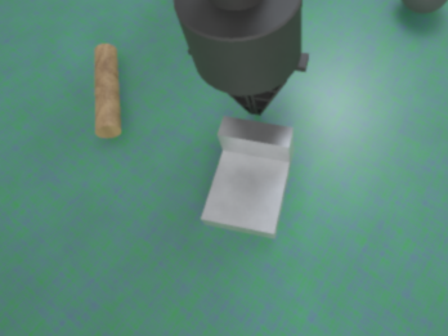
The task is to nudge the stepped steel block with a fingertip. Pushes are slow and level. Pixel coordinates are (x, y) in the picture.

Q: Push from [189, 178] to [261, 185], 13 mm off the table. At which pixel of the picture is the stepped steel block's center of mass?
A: [252, 169]

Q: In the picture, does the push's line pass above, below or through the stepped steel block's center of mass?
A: Below it

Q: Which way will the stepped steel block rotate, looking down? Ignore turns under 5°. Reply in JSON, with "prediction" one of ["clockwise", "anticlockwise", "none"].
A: {"prediction": "anticlockwise"}
